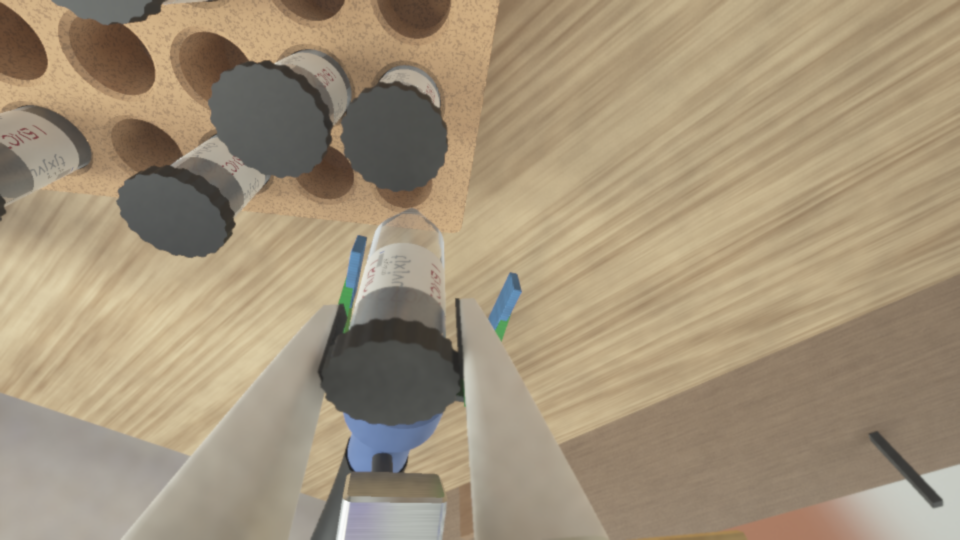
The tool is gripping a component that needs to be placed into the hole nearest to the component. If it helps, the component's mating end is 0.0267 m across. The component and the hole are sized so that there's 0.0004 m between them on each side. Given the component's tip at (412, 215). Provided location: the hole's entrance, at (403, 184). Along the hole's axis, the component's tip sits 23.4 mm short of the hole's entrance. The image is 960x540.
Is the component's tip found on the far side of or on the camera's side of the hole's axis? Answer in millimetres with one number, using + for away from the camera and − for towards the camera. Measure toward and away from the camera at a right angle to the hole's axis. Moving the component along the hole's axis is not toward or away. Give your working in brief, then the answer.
Tip at (412, 215), hole at (403, 184)
Gap along the axis ≈ 23.4 mm
Pushed straight in, it lands at (416, 190)
Its miss has a component of 3.7 px away from the camera
Scale that way ≈ 1.9 px/mm
Offset = 3.7 / 1.9 = 1.9 mm
So: 1.9
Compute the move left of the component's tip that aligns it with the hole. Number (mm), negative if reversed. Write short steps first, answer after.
Tip at (412, 215), hole at (403, 184)
Gap along the axis ≈ 23.4 mm
Pushed straight in, it lands at (416, 190)
Its miss has a component of 13.6 px right
Scale that way ≈ 2.13 px/mm
Offset = 13.6 / 2.13 = 6.4 mm
So: 6.4
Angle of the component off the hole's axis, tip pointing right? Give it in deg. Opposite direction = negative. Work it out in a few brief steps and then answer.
Tip at (412, 215)
50 mm back along its center line: (403, 288)
If it were straight, that would be at (401, 291)
The difference has a component of 1.6 px right
At about 3.11 px/mm, that's 1.6 / 3.11 = 0.5 mm
Its rear end leans asin(0.5 / 50) = 1° that way, so its tip points left
So: -1
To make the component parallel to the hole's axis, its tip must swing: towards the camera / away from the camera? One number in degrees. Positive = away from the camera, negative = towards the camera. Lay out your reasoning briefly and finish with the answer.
Tip at (412, 215)
50 mm back along its center line: (403, 288)
If it were straight, that would be at (401, 291)
The difference has a component of 3.1 px towards the camera
At about 2.31 px/mm, that's 3.1 / 2.31 = 1.3 mm
Its rear end leans asin(1.3 / 50) = 1° that way, so its tip points away from the camera
So: -1
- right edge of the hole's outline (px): (431, 190)
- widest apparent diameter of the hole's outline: 59 px
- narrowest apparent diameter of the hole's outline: 52 px
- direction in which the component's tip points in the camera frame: [-0.07, -0.59, 0.81]
